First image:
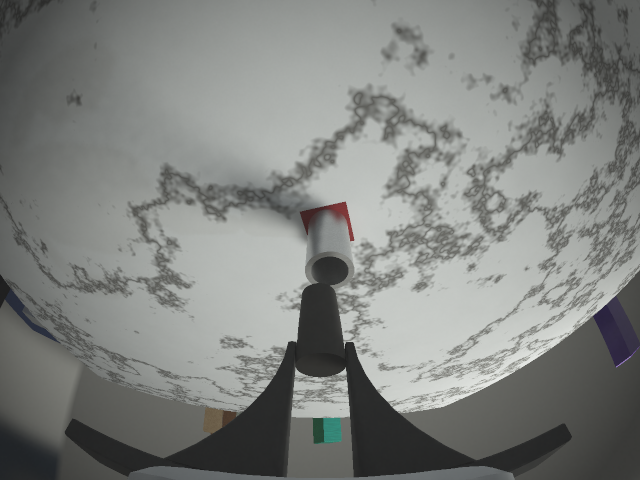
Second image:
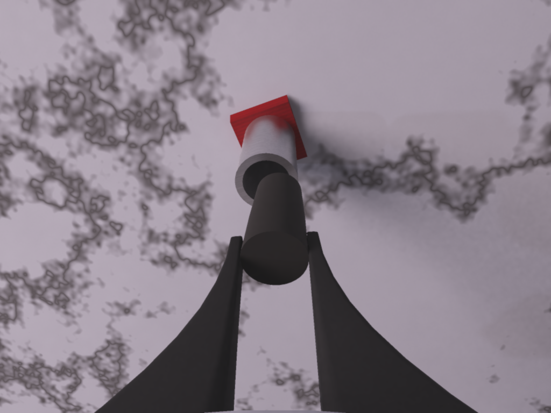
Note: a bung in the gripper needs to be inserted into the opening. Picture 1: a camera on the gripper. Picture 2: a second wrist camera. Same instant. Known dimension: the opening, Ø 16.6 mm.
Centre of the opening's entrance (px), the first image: (329, 271)
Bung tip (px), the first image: (318, 295)
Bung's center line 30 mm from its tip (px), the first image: (320, 359)
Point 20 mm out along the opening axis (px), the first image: (331, 305)
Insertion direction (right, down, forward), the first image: [0.01, -0.57, 0.82]
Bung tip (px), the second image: (279, 192)
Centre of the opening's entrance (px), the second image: (266, 182)
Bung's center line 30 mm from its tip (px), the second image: (274, 252)
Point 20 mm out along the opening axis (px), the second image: (264, 213)
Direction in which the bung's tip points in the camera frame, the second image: [0.05, -0.53, 0.85]
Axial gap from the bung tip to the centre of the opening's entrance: 0.0123 m
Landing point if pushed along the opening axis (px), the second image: (279, 174)
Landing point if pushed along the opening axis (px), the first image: (319, 275)
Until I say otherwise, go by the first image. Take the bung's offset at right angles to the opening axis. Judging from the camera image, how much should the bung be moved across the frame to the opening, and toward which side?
4.7 mm toward the right
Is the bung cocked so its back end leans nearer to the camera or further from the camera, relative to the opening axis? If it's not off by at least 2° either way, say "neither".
neither
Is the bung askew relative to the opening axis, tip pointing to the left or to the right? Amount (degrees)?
Left, 1.7°
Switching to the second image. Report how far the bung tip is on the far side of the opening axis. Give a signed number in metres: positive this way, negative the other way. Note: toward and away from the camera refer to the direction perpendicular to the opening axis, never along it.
-0.0031
